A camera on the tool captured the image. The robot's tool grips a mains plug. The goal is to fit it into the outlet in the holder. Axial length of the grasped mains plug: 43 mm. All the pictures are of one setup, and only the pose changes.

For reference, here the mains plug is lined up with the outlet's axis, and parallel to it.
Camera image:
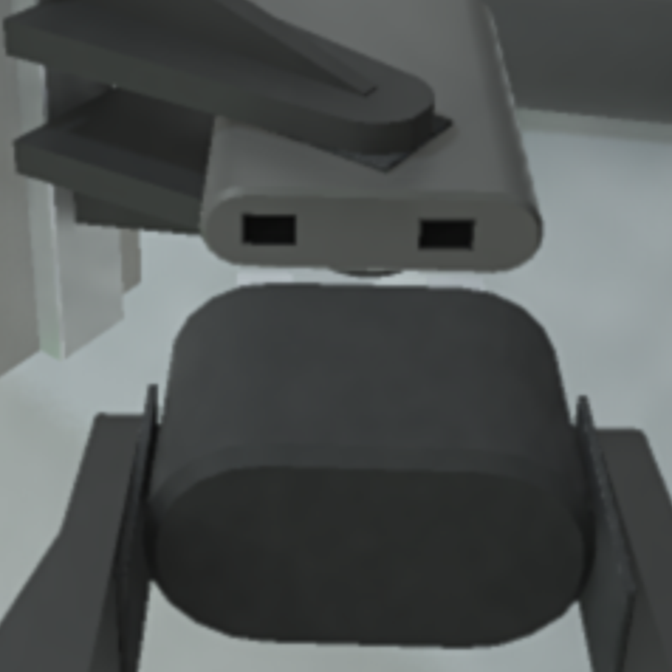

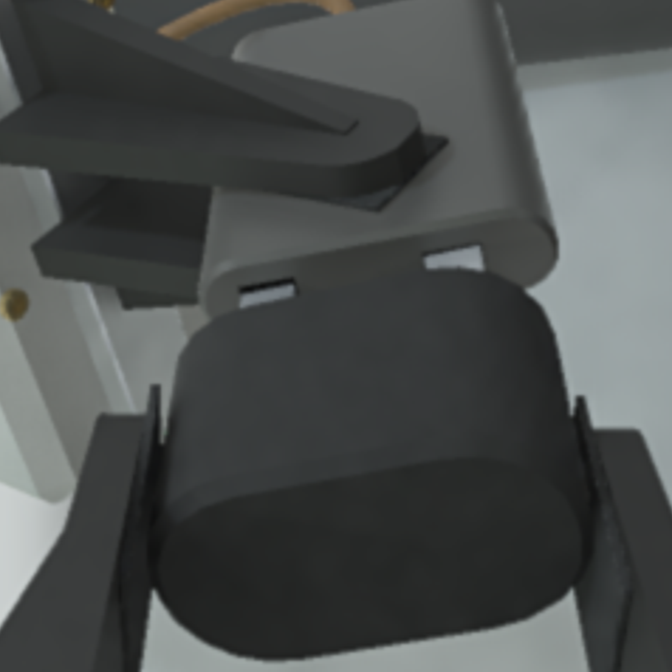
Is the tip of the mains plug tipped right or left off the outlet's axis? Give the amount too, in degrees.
0°
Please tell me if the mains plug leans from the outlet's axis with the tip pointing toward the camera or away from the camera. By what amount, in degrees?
1° toward
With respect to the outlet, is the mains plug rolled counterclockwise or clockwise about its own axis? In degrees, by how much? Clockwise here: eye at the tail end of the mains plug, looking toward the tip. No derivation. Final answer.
2° counterclockwise
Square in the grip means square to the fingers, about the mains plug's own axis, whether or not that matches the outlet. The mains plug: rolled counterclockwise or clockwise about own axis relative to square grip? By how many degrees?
17° counterclockwise
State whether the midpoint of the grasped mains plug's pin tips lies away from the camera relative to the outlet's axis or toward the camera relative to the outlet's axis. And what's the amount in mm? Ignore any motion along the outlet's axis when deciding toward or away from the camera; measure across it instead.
0.0 mm
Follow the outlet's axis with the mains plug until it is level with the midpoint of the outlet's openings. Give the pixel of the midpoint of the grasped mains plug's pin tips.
(362, 280)

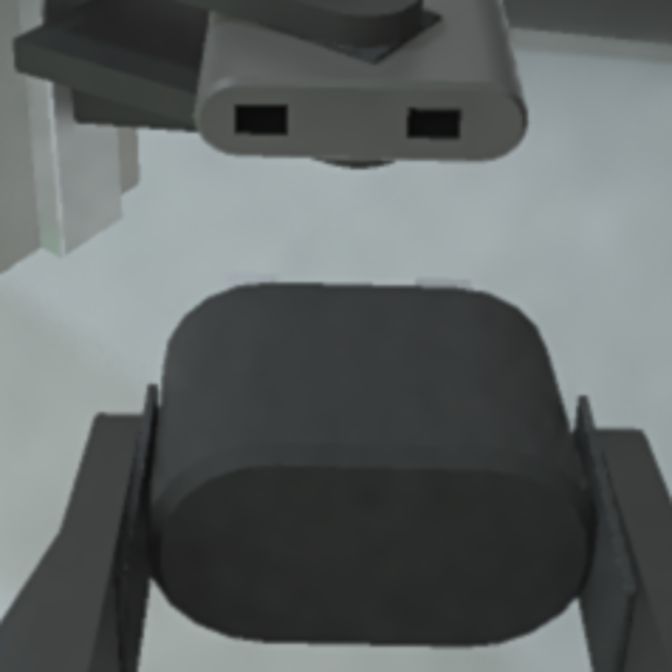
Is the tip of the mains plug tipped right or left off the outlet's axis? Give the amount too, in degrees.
3° left
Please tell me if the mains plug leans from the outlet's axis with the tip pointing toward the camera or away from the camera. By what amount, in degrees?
3° away
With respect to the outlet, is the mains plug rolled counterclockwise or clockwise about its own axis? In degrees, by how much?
2° clockwise
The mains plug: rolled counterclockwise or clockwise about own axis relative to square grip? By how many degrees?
2° clockwise
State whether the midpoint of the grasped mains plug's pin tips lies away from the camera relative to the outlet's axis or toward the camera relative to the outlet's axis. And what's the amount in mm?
8.7 mm away
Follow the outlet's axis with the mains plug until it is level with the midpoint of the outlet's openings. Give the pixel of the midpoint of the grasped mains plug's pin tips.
(345, 179)

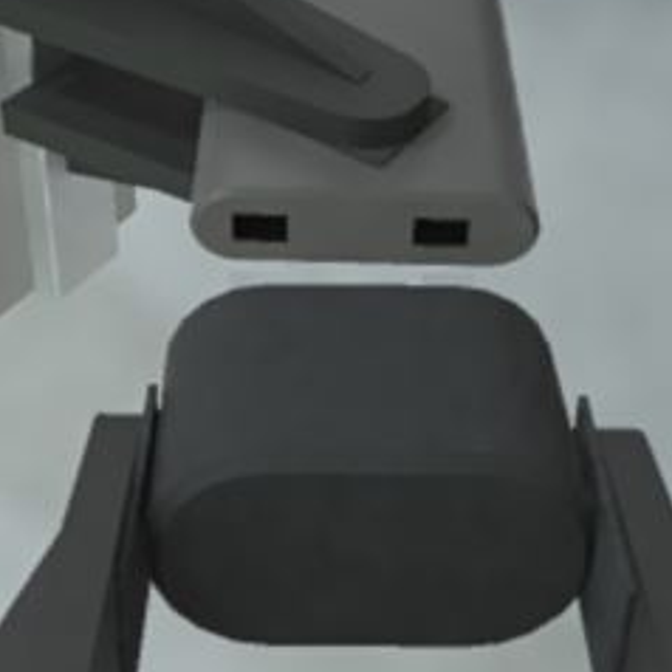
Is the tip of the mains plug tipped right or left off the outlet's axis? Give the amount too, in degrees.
2° left
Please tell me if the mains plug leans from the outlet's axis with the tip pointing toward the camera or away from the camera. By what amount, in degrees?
7° away
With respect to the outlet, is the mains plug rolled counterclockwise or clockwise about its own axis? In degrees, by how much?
0°
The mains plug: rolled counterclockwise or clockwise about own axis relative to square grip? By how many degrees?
0°
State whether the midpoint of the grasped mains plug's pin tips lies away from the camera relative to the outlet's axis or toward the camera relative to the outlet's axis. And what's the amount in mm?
0.0 mm
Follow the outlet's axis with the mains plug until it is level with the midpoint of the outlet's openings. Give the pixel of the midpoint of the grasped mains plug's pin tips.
(350, 230)
